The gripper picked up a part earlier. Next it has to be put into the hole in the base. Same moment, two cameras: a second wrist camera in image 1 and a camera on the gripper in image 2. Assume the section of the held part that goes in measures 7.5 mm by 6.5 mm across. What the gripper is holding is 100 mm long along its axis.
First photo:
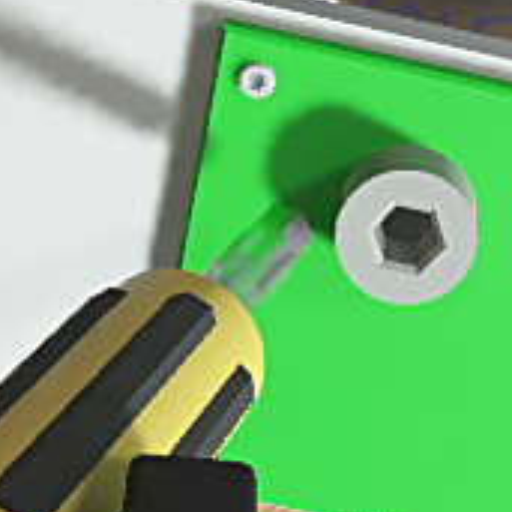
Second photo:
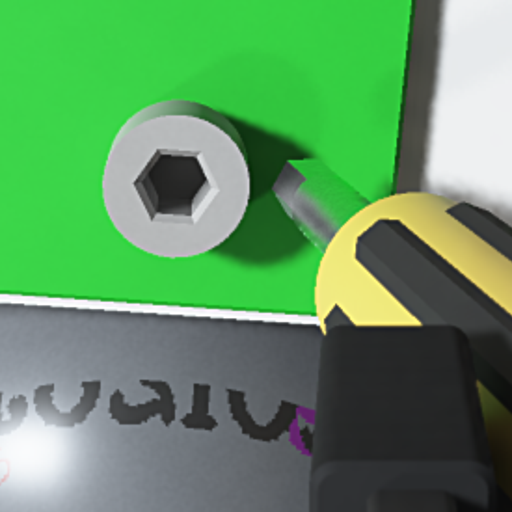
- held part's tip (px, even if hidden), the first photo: (285, 231)
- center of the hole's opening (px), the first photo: (406, 238)
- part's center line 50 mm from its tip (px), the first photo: (151, 384)
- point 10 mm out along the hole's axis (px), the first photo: (404, 267)
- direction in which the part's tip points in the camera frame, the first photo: [0.27, -0.44, 0.86]
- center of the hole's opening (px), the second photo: (176, 186)
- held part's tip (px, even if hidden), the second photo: (302, 185)
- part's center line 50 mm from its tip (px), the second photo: (437, 313)
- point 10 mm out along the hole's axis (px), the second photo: (174, 206)
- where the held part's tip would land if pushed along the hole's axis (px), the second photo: (301, 182)
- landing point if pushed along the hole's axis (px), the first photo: (286, 225)
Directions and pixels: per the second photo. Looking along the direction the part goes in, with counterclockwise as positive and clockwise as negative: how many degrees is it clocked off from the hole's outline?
6°
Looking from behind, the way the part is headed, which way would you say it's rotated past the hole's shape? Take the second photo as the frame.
Counterclockwise.
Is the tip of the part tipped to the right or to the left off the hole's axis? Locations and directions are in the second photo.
left
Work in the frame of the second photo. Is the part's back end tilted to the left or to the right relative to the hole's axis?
right
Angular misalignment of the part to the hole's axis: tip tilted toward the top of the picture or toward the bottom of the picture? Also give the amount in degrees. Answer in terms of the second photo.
up, 1°
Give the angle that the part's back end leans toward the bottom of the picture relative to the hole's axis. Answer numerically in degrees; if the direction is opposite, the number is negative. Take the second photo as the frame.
1
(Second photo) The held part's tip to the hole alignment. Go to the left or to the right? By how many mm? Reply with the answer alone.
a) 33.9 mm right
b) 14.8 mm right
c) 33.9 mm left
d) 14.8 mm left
d
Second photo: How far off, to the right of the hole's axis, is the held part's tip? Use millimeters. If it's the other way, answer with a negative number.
14.8
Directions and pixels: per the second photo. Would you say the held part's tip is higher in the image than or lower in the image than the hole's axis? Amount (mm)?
higher, 0.2 mm
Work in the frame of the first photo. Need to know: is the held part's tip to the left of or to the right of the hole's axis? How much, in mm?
left, 14.8 mm
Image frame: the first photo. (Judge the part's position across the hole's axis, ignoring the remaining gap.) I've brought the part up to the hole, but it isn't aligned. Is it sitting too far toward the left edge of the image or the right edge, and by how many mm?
The left edge, 14.8 mm
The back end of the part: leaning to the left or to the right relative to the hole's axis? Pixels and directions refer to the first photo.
left
